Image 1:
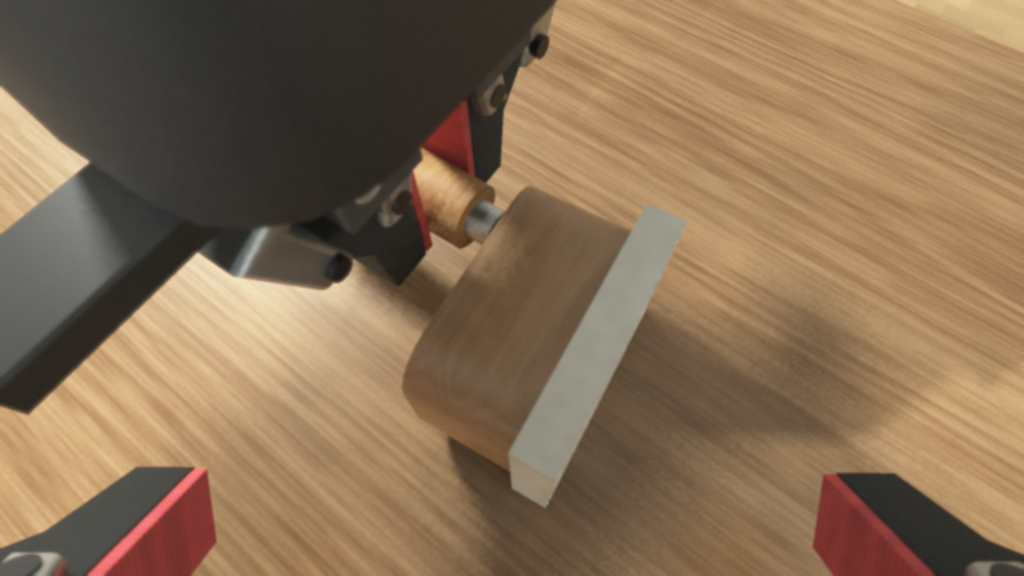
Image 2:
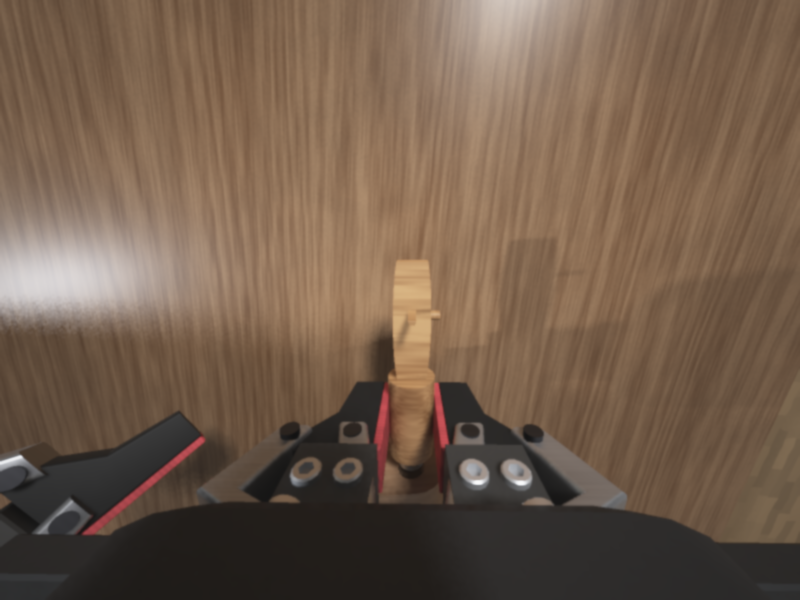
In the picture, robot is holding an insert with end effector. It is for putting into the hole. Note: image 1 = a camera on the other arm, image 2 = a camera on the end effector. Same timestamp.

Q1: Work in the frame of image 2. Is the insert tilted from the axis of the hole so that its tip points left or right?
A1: left
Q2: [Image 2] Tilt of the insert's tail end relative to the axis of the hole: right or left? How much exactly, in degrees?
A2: 4° right
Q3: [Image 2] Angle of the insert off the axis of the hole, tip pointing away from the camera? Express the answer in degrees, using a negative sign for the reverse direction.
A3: 0
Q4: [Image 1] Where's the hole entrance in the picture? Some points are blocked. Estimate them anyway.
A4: x=508, y=235
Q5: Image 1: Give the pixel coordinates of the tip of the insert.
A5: x=497, y=230
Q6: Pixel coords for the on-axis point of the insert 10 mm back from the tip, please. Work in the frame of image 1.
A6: x=456, y=207
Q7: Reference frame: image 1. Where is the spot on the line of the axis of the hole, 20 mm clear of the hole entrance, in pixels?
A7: x=424, y=195
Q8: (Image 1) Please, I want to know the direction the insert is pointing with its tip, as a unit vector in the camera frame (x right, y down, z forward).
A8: [0.83, 0.49, -0.26]
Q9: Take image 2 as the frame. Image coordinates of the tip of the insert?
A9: x=411, y=460
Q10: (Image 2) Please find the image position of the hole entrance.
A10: x=411, y=467
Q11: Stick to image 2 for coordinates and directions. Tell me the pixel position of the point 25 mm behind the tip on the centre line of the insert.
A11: x=411, y=394
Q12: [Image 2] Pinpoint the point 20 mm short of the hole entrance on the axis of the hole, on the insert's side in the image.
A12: x=407, y=415
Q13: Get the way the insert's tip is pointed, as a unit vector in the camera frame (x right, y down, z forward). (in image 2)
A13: [-0.01, 0.97, 0.23]
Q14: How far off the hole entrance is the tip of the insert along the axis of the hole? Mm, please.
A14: 2.6 mm
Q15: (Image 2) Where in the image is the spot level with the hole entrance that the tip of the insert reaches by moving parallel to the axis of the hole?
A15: x=411, y=467
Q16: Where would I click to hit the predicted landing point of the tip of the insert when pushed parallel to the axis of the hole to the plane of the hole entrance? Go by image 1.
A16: x=508, y=235
